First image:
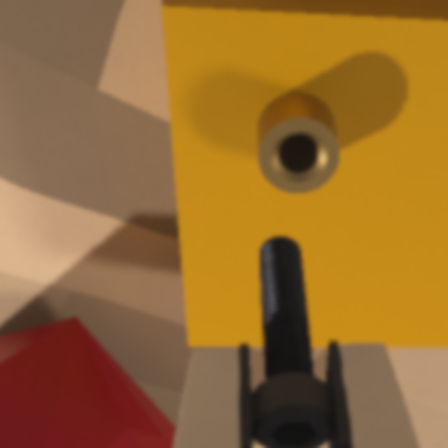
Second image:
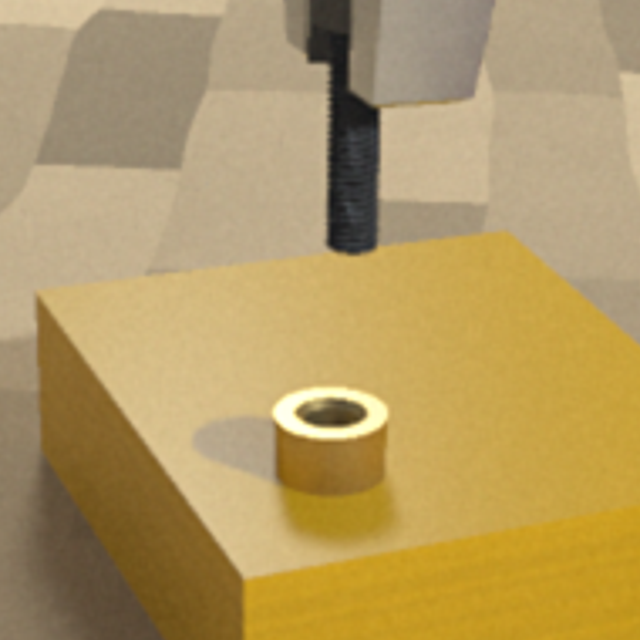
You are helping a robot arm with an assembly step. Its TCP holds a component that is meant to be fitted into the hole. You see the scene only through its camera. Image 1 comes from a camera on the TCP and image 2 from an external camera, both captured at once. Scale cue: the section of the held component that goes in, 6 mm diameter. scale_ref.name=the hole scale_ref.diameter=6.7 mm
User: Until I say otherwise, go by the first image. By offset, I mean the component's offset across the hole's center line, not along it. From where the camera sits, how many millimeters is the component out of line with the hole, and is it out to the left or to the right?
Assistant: 4.1 mm, to the left
